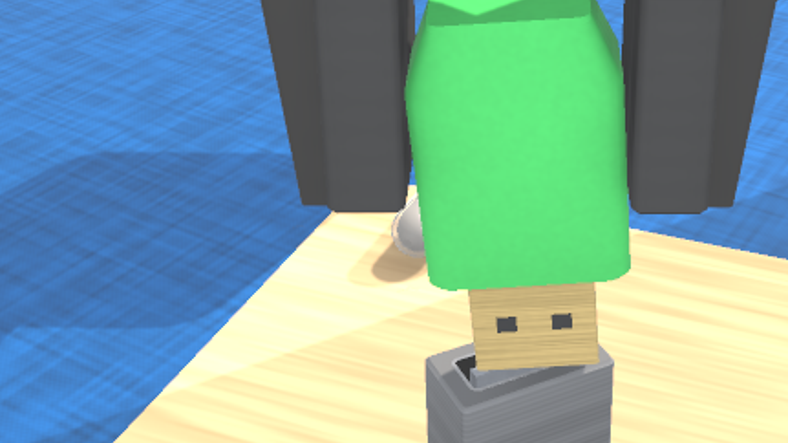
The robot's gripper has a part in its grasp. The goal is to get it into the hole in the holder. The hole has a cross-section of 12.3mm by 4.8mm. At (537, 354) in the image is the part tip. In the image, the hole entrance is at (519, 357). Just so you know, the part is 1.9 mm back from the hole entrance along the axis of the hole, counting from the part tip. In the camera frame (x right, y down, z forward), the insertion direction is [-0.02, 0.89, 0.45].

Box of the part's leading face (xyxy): [476, 335, 599, 372]
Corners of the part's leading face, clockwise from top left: (478, 342), (597, 335), (599, 365), (476, 372)
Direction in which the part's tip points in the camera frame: [0.06, 0.87, 0.48]
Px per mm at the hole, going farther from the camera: 6.3
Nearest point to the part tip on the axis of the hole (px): (519, 342)
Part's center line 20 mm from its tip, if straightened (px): (540, 179)
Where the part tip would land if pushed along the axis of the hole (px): (537, 369)
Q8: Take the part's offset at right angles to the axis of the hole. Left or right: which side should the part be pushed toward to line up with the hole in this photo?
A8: left
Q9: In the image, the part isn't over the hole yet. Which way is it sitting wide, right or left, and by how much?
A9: Right, 1.8 mm
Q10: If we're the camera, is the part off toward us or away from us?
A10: toward us
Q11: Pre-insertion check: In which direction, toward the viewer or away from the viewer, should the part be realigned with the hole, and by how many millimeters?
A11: Away from the viewer, 1.8 mm
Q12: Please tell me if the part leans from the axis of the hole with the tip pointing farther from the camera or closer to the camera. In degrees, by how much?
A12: 2° farther
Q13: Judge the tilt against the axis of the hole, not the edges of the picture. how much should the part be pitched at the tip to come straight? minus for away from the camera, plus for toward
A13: +2°
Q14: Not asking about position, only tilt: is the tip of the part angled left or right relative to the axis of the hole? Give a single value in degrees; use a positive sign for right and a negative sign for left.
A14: 4
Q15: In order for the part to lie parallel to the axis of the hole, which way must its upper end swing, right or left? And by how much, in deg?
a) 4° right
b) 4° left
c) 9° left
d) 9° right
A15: a
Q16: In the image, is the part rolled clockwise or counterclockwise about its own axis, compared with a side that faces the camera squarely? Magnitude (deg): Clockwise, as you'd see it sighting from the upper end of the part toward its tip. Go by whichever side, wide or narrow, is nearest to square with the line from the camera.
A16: 2° clockwise
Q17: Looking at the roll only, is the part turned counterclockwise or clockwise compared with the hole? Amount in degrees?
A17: 28° clockwise
